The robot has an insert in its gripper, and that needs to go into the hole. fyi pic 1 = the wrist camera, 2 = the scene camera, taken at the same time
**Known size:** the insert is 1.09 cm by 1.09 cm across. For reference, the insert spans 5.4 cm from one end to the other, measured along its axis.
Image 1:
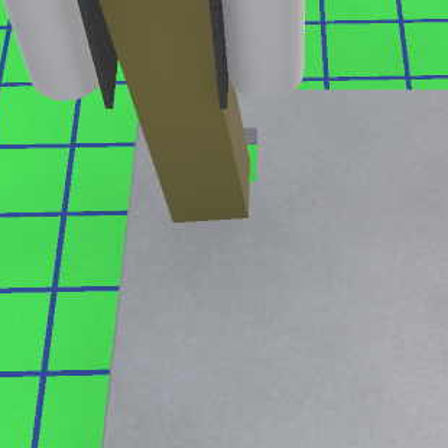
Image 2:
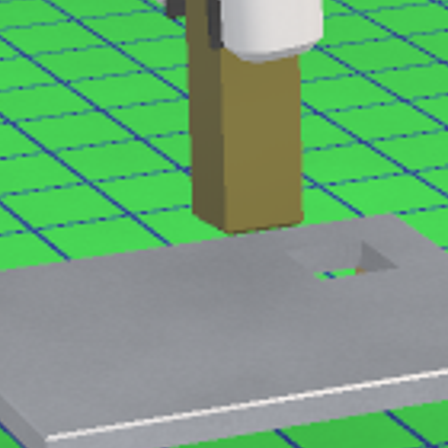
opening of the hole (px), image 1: [221, 154]
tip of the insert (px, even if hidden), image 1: [213, 193]
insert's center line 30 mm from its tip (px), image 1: [171, 39]
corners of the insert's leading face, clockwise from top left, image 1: [182, 170], [246, 166], [244, 217], [178, 221]
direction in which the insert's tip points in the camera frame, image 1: [0.10, 0.55, 0.83]
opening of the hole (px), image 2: [341, 259]
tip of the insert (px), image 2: [247, 222]
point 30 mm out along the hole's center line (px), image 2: [346, 39]
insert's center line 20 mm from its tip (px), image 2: [243, 69]
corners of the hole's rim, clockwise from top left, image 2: [283, 251], [361, 239], [399, 267], [320, 279]
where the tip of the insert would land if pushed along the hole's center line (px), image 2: [247, 273]
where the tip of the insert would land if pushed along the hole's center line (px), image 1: [216, 222]

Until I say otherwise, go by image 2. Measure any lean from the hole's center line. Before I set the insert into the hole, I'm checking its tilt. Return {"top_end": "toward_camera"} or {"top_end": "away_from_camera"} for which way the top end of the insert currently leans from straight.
{"top_end": "away_from_camera"}

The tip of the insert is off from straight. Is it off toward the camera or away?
toward

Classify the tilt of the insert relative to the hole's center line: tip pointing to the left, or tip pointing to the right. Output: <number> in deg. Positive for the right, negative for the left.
2

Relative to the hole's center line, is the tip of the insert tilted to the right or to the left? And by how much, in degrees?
right, 2°

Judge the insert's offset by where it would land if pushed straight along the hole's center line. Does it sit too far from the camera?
No.

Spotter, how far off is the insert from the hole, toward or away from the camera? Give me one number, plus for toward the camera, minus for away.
+5.5 mm

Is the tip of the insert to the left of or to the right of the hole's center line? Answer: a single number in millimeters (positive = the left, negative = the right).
12.4

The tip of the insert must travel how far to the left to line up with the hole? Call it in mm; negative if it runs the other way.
-12.4

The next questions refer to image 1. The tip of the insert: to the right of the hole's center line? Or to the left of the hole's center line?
left

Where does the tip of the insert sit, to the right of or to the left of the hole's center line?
left
